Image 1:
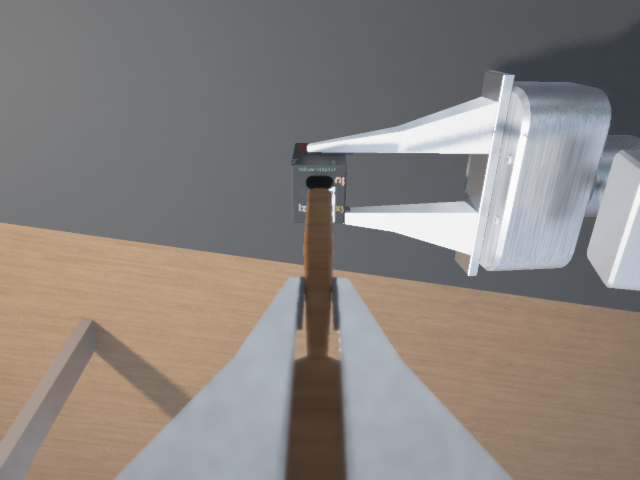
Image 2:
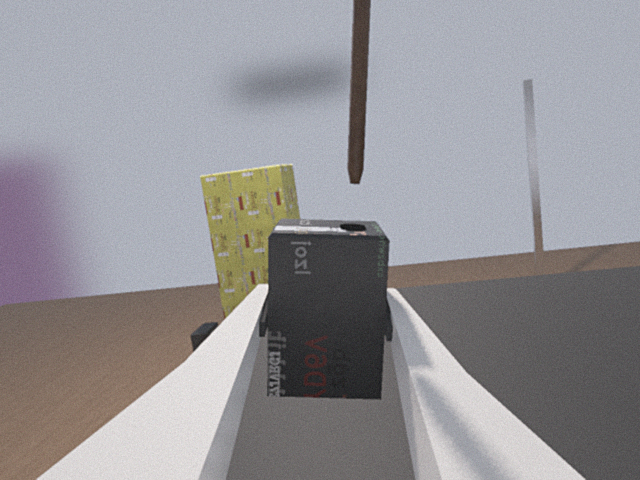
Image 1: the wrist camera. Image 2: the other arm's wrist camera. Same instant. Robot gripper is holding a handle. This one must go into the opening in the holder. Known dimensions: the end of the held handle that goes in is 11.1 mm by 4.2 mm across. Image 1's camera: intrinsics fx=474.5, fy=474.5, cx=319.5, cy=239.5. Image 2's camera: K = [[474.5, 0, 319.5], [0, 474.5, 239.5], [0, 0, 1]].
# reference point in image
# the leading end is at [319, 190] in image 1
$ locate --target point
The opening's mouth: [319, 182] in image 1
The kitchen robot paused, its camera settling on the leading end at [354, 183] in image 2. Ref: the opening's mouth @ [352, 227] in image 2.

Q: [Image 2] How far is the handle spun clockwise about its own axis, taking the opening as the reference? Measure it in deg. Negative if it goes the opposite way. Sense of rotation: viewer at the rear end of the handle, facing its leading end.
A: 0
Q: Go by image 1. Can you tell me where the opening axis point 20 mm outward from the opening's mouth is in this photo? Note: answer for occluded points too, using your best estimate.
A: [319, 196]
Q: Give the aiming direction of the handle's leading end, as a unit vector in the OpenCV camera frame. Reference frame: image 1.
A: [0.00, -0.43, 0.90]
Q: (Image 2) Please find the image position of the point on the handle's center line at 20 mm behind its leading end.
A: [357, 109]
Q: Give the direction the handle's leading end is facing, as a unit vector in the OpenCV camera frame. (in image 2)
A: [-0.03, 0.98, 0.19]
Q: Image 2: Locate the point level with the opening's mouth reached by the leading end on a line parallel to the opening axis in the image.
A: [352, 227]
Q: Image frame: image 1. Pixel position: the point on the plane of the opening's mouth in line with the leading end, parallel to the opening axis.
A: [319, 182]
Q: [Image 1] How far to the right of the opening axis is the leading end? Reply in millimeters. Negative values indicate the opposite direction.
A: 0.0
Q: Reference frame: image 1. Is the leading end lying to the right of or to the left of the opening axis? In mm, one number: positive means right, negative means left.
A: 0.0
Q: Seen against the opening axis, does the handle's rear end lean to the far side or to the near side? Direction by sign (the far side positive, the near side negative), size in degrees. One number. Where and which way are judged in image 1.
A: 0
